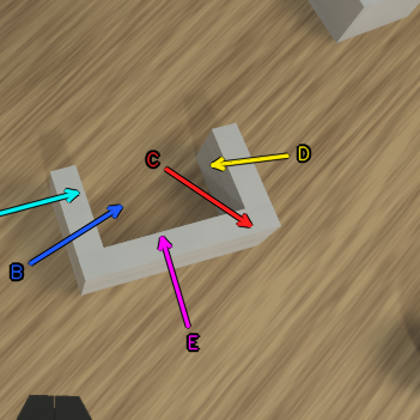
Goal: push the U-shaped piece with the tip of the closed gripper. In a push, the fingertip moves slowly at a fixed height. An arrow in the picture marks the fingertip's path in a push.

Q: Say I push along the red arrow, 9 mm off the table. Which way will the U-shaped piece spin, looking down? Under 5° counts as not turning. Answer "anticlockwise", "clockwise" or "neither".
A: clockwise
